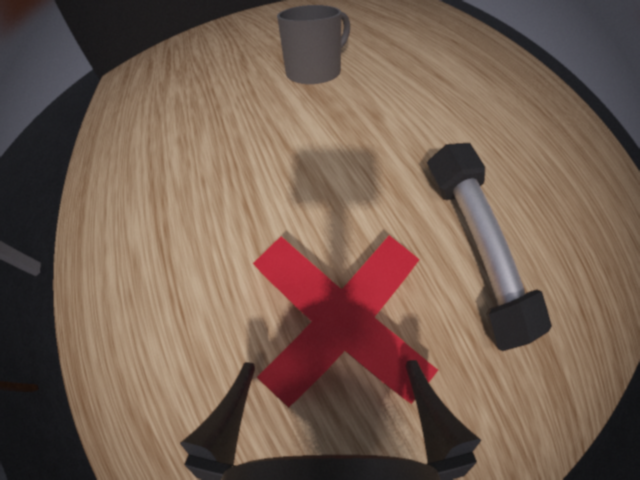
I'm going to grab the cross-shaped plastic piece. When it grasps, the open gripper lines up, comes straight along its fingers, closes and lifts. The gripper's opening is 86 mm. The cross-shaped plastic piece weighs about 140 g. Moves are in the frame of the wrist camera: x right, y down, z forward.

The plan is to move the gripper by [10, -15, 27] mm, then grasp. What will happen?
It slips out of the fingers as they lift.
